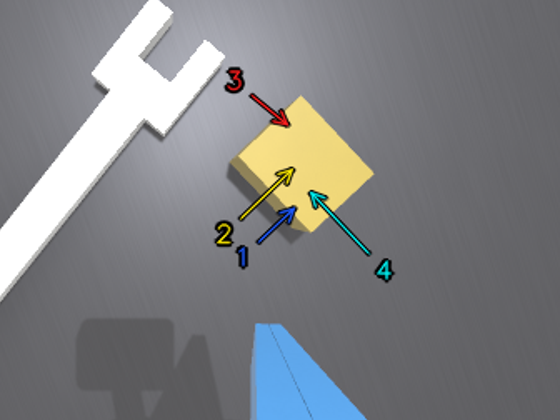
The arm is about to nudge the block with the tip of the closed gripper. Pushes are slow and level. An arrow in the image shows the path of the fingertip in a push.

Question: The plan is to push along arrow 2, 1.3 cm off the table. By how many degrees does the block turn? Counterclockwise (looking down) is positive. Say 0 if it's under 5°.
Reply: 0
